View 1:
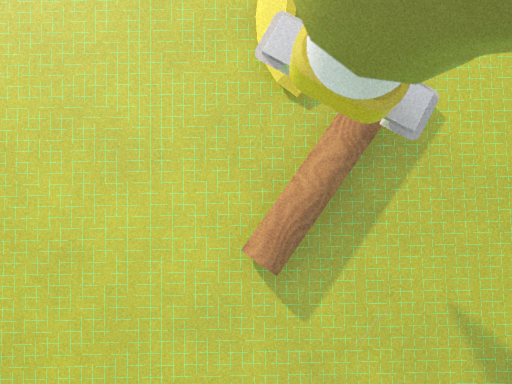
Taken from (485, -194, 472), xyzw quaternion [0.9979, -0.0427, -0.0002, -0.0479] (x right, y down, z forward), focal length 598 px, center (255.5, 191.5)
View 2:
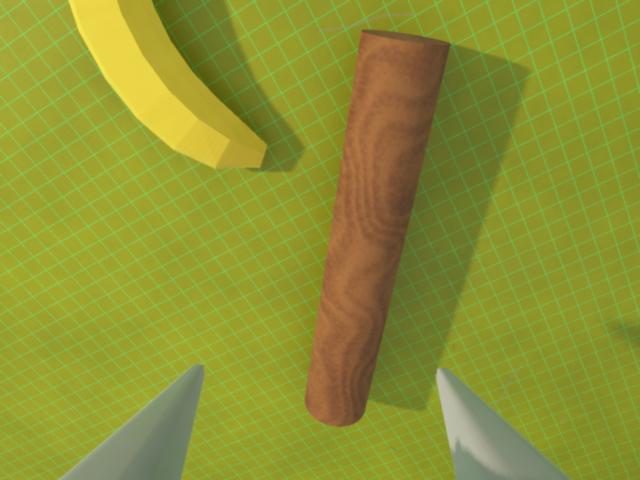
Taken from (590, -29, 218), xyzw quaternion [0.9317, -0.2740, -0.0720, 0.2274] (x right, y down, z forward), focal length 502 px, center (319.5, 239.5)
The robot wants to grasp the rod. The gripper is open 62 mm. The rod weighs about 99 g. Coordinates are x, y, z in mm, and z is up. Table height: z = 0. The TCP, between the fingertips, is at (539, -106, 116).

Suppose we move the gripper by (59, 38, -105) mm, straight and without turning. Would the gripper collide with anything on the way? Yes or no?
No

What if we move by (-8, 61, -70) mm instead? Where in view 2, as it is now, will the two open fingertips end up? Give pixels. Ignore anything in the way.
(117, 126) and (294, 128)
